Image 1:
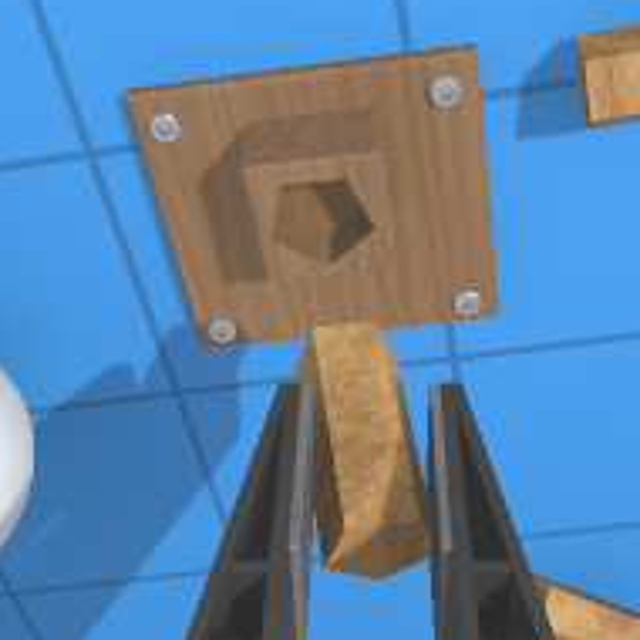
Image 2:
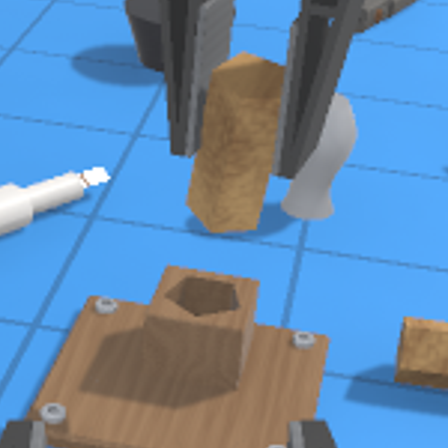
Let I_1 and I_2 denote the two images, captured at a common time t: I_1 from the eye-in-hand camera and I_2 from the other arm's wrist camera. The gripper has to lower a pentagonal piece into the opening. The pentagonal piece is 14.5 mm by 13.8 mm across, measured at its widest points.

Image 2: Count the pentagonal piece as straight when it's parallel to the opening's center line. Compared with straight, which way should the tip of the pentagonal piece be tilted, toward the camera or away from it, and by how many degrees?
Toward the camera, 13°
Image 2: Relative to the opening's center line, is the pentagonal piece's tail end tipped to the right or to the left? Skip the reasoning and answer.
right
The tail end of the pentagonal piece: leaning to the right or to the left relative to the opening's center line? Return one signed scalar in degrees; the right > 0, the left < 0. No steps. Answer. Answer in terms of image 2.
5
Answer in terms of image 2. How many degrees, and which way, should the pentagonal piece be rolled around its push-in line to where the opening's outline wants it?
8° counterclockwise.
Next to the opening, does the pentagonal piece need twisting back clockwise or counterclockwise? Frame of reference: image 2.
counterclockwise
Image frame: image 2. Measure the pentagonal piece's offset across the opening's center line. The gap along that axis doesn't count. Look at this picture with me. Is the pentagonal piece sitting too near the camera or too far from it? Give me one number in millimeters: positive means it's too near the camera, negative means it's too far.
+7 mm
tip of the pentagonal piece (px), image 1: (345,352)
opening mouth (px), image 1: (320,221)
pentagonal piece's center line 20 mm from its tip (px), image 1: (368,474)
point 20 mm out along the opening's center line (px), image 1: (316,301)
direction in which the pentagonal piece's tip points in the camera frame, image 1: [-0.16, -0.75, 0.65]
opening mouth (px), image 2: (203,295)
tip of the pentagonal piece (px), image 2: (224,209)
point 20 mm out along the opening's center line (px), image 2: (212,209)
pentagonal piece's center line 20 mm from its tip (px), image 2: (243,126)
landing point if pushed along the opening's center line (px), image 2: (213,314)
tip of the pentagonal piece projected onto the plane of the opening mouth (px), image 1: (347,253)
